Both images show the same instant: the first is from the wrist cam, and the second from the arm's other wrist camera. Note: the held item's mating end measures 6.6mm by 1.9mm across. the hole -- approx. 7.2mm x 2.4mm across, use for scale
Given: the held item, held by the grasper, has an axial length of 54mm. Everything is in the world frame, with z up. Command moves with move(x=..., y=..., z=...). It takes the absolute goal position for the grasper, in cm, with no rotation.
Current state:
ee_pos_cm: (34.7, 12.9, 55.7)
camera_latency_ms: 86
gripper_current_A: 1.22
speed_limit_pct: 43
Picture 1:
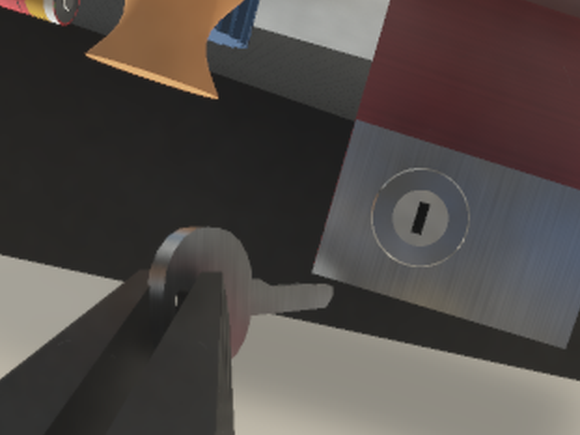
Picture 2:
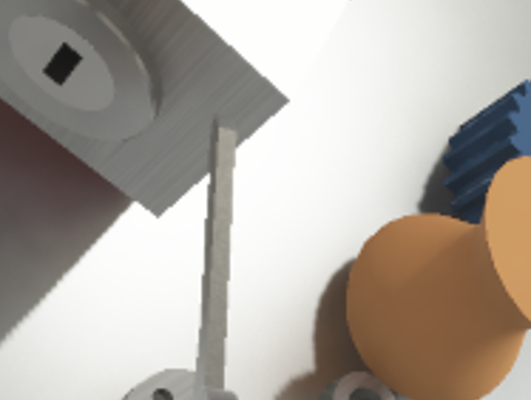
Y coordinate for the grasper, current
12.9 cm
